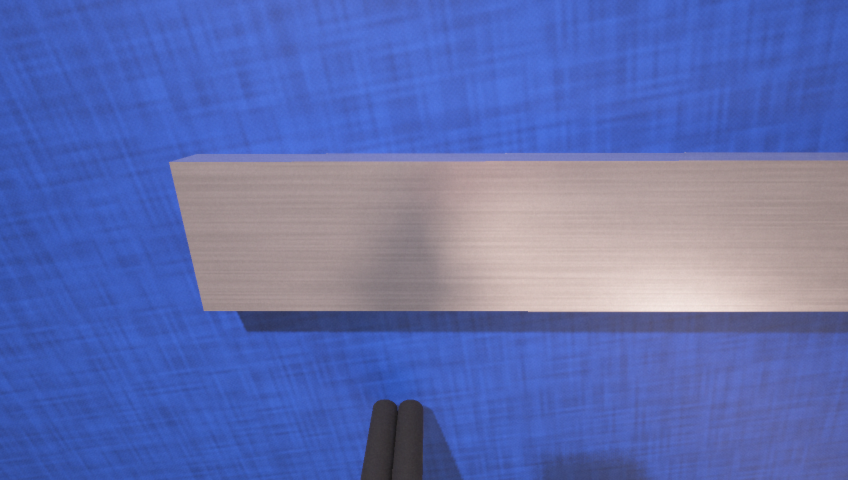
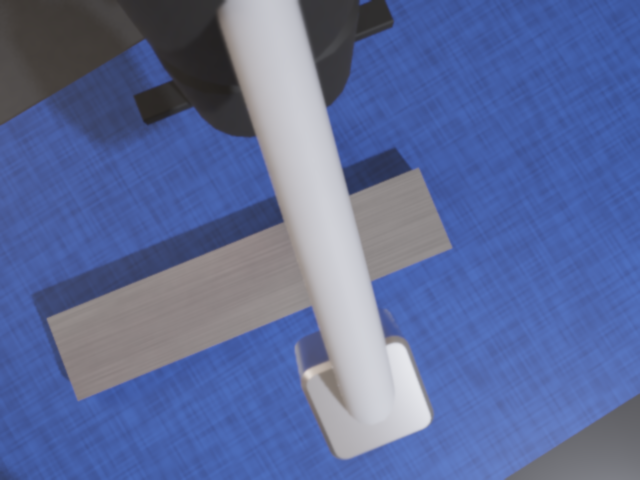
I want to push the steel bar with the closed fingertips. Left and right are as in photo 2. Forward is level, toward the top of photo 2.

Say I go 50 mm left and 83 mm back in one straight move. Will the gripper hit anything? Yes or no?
Yes
